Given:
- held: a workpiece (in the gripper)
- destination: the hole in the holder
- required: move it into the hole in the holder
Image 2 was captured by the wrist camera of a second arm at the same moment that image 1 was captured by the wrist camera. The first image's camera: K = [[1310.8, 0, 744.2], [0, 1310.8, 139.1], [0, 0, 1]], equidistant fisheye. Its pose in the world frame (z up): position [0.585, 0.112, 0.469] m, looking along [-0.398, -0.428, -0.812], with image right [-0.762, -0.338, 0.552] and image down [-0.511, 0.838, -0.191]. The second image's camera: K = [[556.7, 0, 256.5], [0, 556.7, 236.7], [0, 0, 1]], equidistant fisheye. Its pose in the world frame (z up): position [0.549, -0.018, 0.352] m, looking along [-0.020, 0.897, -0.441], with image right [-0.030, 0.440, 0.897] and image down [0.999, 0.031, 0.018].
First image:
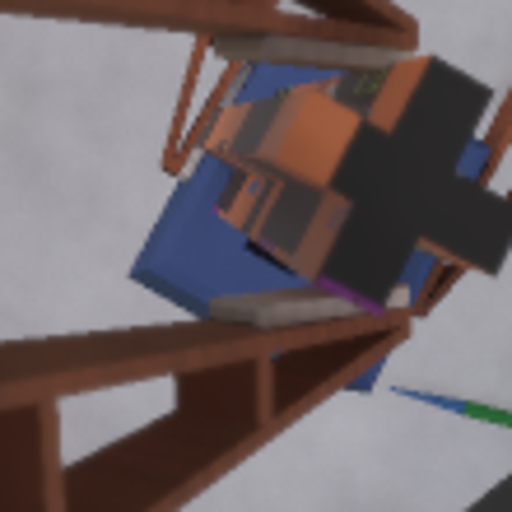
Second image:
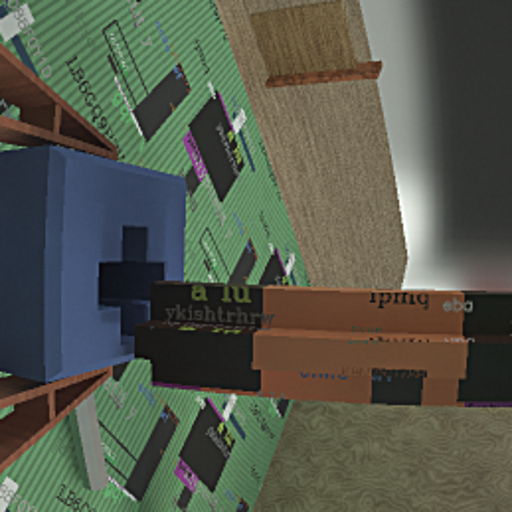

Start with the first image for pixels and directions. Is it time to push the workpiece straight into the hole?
Not yet. Swing the workpiece's tail end 4° right and 9° up in the image, pivoting on its tip. Twist it 2° clockwise, as seen from its tail end. Shift the workpiece 7.5 mm right and 4.0 mm down in the image. Then guide it straight in.
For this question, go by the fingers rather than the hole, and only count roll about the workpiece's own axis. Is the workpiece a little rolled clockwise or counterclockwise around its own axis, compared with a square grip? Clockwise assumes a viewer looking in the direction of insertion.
Clockwise
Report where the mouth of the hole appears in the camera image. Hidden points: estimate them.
(303, 197)
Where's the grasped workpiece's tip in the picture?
(261, 160)
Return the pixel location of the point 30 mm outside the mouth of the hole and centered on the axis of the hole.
(358, 172)
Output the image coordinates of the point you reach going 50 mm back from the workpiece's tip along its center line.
(316, 170)
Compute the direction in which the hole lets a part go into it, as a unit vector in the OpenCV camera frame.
[-0.54, 0.14, 0.83]
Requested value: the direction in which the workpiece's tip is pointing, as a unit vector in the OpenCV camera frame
[-0.47, -0.01, 0.89]
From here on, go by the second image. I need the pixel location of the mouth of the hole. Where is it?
(135, 284)
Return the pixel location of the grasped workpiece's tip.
(156, 332)
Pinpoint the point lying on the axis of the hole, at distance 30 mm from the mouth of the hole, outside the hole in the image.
(287, 293)
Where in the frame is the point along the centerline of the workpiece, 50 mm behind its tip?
(440, 347)
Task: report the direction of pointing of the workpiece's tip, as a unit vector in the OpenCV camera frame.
[-0.97, -0.02, 0.23]
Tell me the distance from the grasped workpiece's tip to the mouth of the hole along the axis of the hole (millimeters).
5.1 mm
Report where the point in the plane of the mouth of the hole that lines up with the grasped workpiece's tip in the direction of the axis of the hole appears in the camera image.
(133, 329)
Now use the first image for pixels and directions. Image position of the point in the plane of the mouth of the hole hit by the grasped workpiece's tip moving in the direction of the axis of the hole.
(254, 164)
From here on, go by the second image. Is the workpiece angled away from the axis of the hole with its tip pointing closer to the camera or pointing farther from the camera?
Closer
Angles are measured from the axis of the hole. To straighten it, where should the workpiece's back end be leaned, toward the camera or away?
It should be leaned toward the camera.
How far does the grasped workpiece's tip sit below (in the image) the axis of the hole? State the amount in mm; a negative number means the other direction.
8.5
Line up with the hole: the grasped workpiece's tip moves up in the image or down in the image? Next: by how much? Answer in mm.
Up, 8.5 mm
